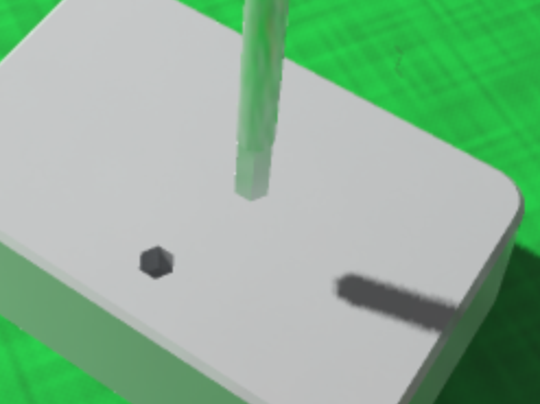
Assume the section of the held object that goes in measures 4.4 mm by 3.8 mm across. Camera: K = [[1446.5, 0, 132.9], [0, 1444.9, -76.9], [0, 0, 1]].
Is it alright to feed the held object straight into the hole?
Not yet. Shift the held object 10.7 mm left and 1.8 mm toward the camera. Then slide it straight in.
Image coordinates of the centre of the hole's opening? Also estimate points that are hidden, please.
(156, 262)
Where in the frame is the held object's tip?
(251, 186)
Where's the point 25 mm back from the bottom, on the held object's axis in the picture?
(263, 48)
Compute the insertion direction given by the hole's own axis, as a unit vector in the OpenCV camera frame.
[0.01, 0.70, 0.72]
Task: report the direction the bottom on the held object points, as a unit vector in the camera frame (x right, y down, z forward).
[0.01, 0.70, 0.72]
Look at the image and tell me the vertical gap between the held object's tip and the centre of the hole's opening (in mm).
14.5 mm
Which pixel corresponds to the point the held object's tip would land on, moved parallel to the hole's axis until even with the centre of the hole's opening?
(245, 254)
